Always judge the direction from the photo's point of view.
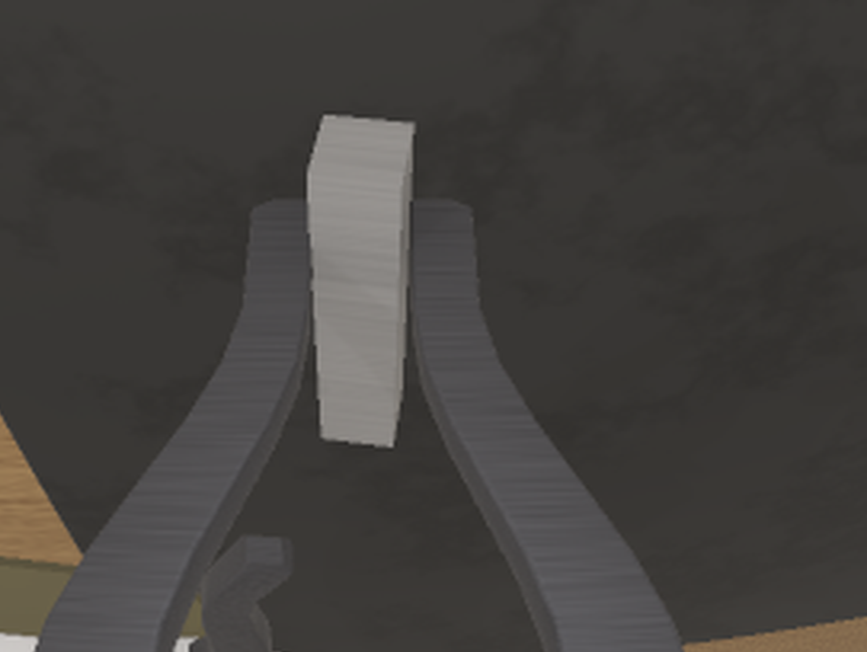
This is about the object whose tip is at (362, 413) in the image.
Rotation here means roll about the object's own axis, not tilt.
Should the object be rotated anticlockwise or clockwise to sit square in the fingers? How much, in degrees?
8° anticlockwise

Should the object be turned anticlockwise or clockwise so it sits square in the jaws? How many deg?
8° anticlockwise
